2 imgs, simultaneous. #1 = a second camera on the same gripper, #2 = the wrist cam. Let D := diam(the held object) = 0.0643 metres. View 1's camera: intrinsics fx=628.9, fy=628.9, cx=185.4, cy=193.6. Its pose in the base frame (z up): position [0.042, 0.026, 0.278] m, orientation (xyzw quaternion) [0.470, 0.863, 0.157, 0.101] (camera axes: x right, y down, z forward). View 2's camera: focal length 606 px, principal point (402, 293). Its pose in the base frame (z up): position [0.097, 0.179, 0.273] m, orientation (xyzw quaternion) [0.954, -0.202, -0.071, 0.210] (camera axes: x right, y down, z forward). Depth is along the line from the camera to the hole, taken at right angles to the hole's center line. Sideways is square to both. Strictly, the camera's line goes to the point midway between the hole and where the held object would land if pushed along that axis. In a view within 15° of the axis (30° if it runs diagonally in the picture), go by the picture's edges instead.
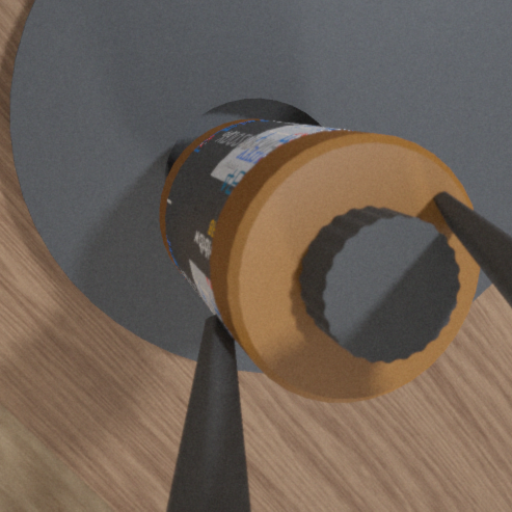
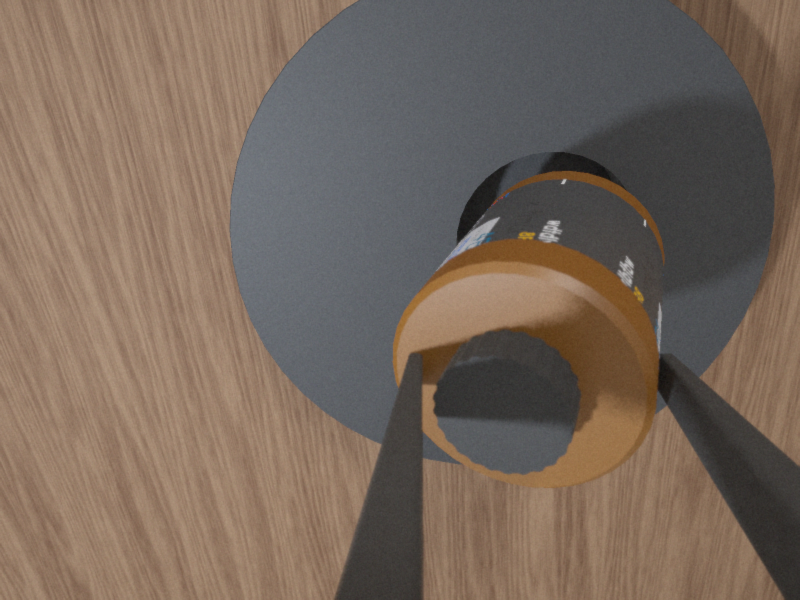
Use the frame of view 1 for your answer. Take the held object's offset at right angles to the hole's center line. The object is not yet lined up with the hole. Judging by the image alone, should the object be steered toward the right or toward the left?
Toward the right

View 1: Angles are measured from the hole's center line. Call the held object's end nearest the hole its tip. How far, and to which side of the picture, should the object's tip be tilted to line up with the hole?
17.3° to the right

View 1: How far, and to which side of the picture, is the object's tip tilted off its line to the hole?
17.3° to the left

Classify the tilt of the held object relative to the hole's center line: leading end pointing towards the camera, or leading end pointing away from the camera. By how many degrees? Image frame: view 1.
9.0 deg away

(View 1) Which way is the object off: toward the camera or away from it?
Away from the camera, 1.4 mm.

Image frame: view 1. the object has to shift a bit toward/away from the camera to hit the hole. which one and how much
toward, 1.4 mm

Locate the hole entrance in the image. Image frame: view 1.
(252, 186)

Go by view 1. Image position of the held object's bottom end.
(247, 210)

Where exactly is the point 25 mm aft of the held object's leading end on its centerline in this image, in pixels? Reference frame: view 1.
(273, 224)

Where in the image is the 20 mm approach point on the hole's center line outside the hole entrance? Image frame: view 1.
(256, 206)

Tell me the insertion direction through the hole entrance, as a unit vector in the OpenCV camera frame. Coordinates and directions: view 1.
[0.03, -0.37, 0.93]

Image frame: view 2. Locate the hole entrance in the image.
(545, 241)

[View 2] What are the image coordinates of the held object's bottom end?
(564, 259)

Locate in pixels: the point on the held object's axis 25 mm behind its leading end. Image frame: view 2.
(552, 289)

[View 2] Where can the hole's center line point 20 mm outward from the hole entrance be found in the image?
(555, 261)

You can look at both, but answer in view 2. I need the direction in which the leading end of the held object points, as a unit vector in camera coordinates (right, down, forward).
[0.38, -0.43, 0.82]

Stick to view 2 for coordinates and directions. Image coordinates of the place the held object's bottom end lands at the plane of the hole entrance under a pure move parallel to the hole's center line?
(555, 241)

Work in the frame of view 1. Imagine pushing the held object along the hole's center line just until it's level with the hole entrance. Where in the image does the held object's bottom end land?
(244, 191)

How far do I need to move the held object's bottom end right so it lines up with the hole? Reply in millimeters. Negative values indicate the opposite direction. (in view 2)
-3.2

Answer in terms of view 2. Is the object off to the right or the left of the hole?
It's off to the right.
